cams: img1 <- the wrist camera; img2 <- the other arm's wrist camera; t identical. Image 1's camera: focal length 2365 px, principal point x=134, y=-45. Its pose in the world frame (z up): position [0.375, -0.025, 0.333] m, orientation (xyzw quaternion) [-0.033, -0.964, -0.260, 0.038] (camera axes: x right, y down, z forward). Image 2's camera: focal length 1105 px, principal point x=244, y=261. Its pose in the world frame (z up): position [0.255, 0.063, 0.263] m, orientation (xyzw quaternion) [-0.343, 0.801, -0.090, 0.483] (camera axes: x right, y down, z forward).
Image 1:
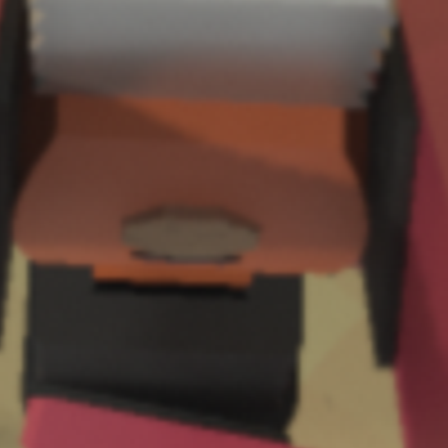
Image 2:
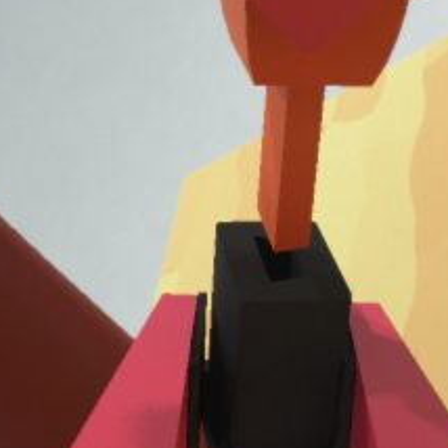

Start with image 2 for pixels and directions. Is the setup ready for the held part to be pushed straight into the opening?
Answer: Yes. It's lined up and straight, so push it straight in.

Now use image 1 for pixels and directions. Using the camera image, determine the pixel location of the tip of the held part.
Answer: x=172, y=253

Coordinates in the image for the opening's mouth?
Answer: x=171, y=265

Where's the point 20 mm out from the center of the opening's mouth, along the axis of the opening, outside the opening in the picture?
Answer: x=181, y=190

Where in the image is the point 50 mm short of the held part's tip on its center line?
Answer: x=205, y=15

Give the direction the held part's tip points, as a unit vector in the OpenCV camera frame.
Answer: [-0.02, 0.38, 0.93]

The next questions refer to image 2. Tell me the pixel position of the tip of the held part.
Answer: x=282, y=230

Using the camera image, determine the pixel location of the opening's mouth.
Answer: x=280, y=257

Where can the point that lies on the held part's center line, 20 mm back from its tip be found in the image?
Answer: x=297, y=66

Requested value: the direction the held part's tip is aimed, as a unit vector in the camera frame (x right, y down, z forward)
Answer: [-0.06, 0.88, 0.47]

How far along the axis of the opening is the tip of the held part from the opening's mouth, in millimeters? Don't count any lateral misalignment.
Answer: 3.6 mm

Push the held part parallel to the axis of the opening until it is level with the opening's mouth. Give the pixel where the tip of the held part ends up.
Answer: x=280, y=257

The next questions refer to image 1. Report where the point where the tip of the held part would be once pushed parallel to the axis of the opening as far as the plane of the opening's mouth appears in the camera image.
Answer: x=171, y=265
